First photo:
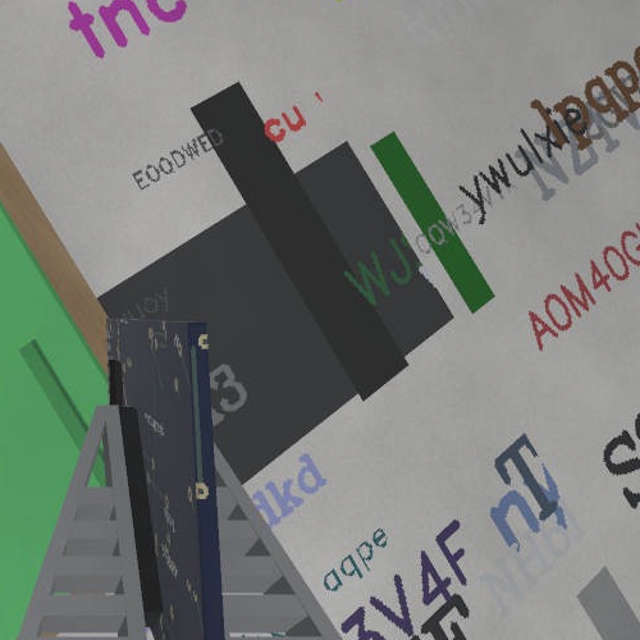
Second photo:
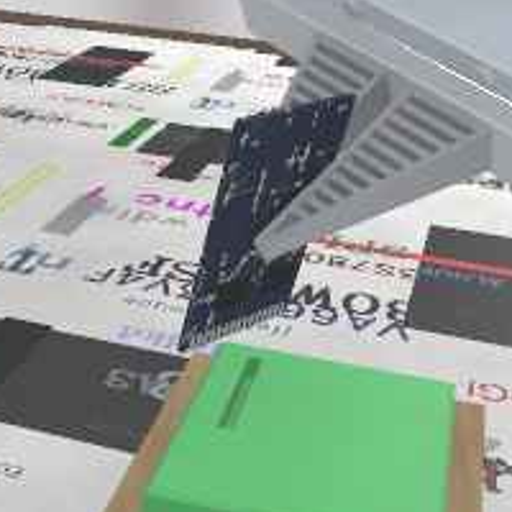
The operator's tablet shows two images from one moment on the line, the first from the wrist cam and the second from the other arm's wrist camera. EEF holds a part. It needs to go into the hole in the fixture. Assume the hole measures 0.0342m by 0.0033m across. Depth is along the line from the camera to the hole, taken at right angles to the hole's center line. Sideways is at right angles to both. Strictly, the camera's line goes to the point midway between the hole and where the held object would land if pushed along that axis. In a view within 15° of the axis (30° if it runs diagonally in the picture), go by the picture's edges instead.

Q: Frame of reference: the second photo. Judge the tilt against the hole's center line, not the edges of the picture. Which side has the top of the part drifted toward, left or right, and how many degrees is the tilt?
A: Right, 8.5°

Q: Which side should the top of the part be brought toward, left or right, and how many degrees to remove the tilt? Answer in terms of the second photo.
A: Left, 8.5°

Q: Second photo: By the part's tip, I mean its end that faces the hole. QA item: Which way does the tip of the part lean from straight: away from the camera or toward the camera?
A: The tip leans 8.8° away from the camera.

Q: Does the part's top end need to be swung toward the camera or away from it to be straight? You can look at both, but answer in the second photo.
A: The top end needs to be swung away from the camera.

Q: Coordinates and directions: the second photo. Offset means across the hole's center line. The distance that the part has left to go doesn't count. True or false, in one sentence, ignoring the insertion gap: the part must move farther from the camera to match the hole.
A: True, it must move farther from the camera.

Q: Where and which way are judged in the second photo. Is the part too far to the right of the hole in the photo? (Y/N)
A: N

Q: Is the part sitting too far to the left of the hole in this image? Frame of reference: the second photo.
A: Yes

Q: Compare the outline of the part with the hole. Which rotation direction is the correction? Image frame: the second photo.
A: Counterclockwise

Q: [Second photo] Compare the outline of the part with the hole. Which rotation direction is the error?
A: Clockwise
